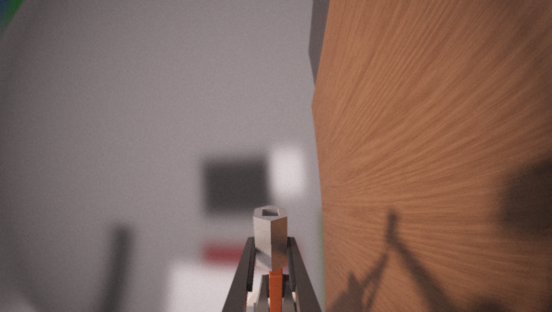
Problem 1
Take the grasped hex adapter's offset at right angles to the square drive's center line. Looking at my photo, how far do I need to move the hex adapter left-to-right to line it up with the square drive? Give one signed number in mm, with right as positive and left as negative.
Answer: +2.7 mm
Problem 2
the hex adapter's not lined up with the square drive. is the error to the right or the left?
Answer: to the left
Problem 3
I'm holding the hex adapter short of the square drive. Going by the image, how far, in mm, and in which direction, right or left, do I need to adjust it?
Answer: 2.7 mm, right
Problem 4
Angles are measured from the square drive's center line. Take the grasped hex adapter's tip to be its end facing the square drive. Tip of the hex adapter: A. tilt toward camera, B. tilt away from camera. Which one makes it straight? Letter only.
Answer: B
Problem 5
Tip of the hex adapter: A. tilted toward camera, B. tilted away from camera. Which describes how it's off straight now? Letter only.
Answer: A
